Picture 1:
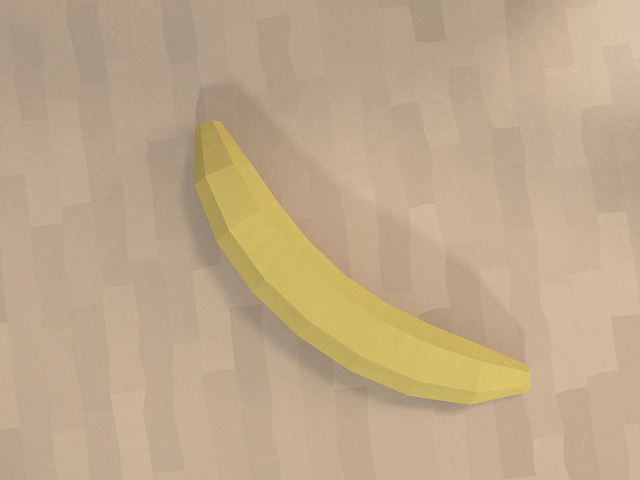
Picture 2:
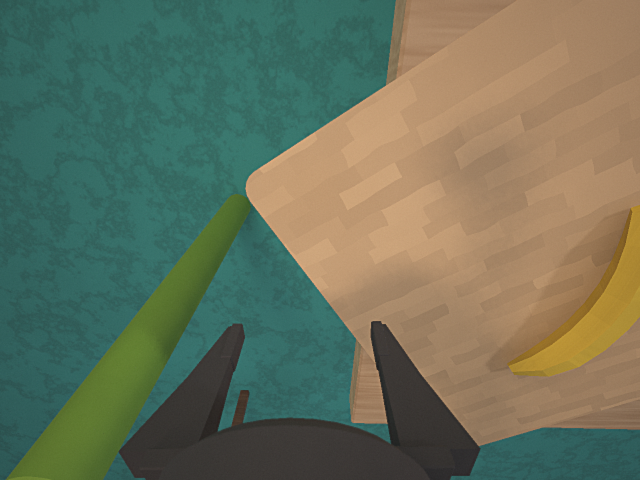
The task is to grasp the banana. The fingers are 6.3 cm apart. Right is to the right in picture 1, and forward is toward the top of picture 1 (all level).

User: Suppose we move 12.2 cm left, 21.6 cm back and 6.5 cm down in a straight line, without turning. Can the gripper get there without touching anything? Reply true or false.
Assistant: false
